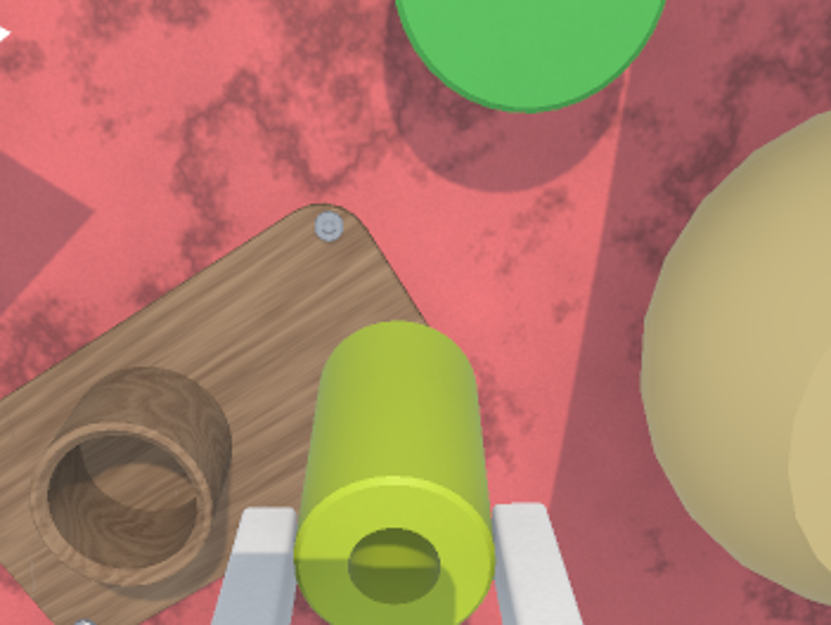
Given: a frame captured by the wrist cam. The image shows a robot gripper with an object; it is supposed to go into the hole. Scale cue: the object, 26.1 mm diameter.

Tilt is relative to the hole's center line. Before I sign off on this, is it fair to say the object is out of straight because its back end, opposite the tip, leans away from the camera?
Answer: Yes

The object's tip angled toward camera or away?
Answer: toward

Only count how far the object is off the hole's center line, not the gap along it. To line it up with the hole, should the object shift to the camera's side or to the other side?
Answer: the other side

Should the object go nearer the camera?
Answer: No

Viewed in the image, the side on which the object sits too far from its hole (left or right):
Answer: Right
